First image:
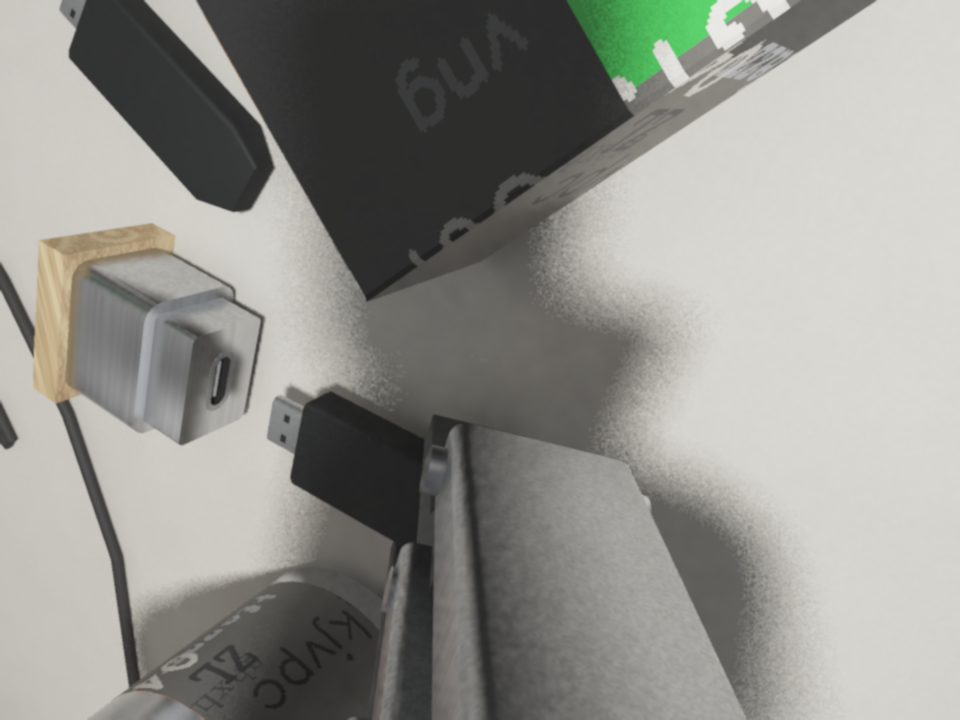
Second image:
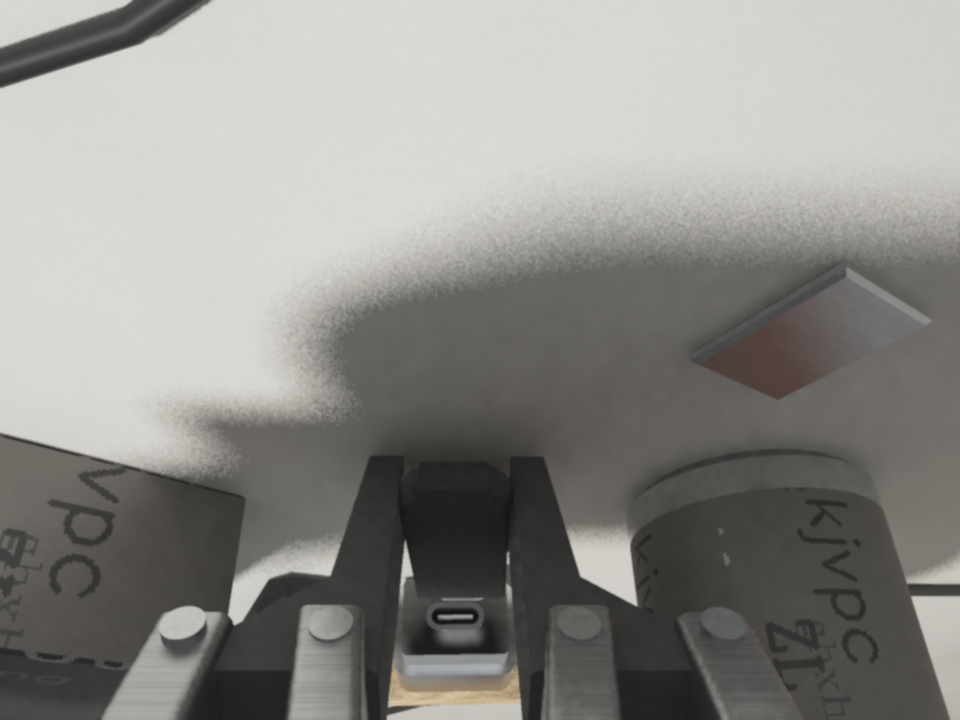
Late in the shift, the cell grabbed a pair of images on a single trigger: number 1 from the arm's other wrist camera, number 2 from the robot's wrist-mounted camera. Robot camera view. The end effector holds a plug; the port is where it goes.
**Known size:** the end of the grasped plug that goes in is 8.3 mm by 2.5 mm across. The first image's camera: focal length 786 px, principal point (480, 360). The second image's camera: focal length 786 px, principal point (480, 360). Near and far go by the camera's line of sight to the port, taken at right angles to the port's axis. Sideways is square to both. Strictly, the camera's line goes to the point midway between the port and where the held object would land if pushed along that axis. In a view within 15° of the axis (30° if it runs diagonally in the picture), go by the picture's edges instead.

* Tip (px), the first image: (273, 417)
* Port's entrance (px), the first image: (220, 381)
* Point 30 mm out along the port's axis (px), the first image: (368, 472)
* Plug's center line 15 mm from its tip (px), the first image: (350, 458)
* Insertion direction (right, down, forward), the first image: [-0.84, -0.44, 0.33]
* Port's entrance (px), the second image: (455, 616)
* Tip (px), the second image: (462, 593)
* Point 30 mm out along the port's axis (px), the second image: (455, 563)
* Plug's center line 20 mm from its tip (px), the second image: (459, 552)
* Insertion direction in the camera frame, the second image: [-0.03, 0.55, 0.84]
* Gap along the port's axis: 10.8 mm
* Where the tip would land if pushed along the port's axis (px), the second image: (461, 610)
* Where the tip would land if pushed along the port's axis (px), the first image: (223, 386)
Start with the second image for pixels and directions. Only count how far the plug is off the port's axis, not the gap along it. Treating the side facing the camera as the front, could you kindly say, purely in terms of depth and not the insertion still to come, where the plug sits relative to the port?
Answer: Behind it
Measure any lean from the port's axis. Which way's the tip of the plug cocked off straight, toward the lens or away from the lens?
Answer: Toward
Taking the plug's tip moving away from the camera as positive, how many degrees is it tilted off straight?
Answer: -2°
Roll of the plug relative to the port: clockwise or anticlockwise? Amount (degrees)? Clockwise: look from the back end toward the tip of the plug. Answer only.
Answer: 1 degree clockwise
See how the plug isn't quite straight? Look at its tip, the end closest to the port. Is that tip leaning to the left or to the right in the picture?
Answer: Right
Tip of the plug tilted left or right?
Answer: Right
